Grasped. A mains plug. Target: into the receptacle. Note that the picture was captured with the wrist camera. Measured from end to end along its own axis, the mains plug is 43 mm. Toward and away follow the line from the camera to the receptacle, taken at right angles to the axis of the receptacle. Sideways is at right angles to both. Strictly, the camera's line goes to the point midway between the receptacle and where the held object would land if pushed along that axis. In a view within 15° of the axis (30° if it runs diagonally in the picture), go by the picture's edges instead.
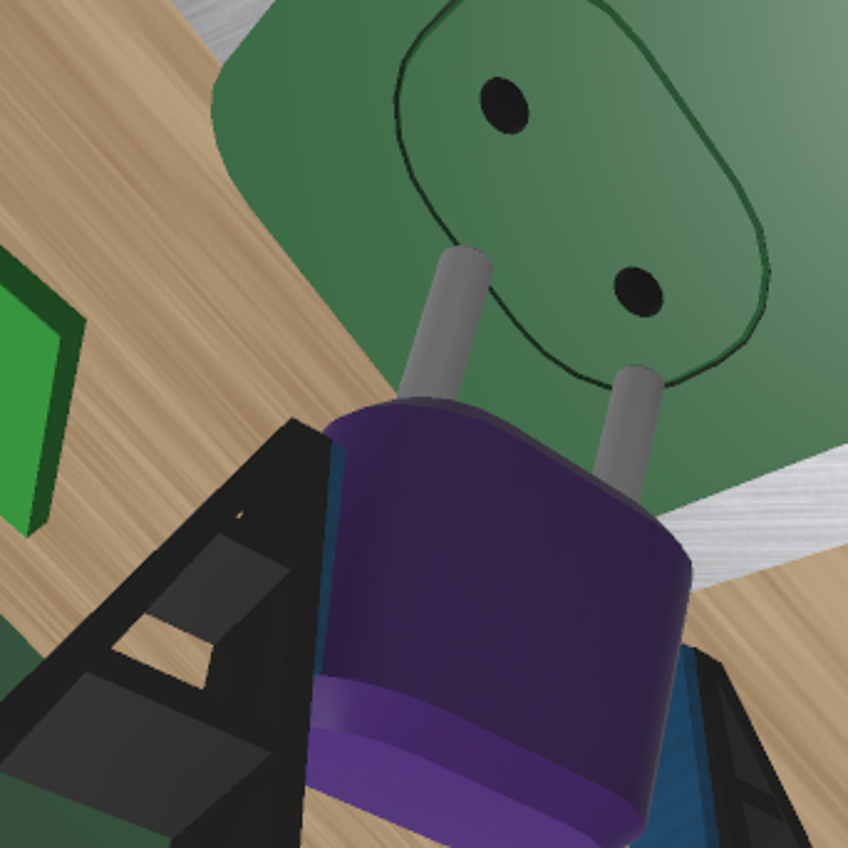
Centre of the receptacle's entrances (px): (572, 201)
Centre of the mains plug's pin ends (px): (557, 320)
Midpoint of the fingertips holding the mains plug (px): (494, 579)
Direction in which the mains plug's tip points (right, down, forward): [0.23, -0.87, 0.44]
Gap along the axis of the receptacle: 7 mm
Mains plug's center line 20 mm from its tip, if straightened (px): (419, 453)
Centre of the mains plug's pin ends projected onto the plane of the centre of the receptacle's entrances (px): (601, 278)
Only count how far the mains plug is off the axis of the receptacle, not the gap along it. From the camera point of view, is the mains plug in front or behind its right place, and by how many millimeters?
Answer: Behind, 3 mm
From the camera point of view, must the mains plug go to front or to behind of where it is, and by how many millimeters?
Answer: To front, 3 mm
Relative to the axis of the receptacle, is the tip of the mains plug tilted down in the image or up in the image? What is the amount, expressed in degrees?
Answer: 25.1° up
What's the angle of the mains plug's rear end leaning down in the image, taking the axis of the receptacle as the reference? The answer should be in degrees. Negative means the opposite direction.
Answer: 25.1
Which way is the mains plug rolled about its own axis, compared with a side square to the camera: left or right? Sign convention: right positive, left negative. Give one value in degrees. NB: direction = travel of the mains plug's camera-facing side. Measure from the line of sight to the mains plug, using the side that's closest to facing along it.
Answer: 30.3
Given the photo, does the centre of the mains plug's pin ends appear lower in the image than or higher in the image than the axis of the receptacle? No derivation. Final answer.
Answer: Lower
